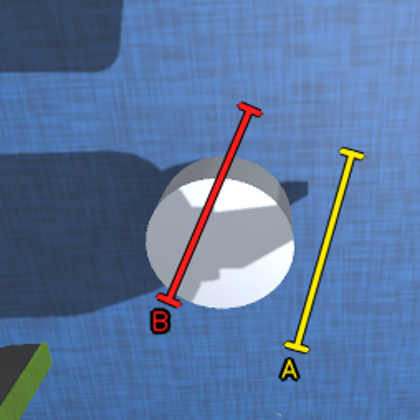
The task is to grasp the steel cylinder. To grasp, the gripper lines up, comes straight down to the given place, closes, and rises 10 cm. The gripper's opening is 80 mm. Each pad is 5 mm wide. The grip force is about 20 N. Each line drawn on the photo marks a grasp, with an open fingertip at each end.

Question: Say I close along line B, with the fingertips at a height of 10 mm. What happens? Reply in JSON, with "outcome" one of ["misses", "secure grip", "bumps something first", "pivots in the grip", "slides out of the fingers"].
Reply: {"outcome": "secure grip"}
